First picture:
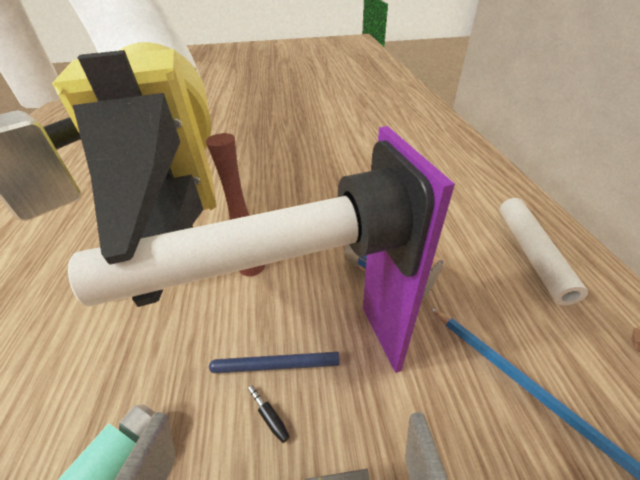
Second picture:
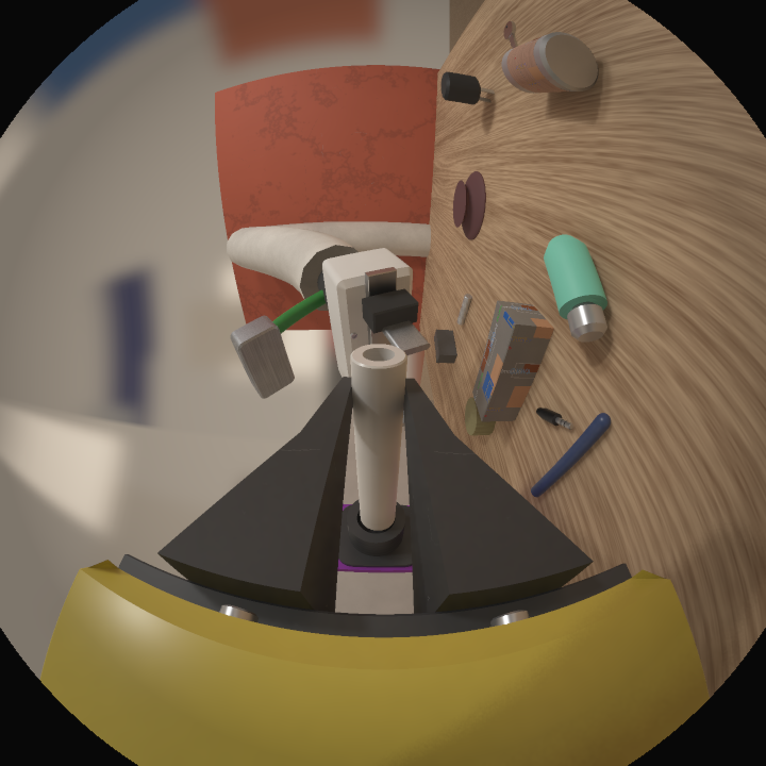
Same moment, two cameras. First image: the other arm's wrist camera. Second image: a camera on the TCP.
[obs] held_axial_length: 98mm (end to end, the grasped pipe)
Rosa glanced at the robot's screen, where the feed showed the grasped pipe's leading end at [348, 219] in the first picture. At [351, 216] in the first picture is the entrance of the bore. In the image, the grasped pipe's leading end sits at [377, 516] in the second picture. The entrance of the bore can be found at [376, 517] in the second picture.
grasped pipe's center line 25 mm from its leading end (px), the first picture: [289, 233]
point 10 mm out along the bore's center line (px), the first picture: [328, 222]
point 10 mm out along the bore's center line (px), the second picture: [376, 507]
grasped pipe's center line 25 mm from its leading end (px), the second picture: [377, 489]
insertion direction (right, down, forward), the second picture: [-0.02, 0.86, 0.51]
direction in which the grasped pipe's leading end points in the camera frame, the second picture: [-0.02, 0.86, 0.51]
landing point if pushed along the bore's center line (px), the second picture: [377, 517]
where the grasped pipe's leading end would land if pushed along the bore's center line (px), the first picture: [351, 219]
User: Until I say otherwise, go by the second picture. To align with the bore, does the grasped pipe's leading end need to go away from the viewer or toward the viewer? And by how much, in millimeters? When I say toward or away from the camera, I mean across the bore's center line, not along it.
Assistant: toward, 0.2 mm
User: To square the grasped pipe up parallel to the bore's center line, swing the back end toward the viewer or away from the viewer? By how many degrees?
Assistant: 0°
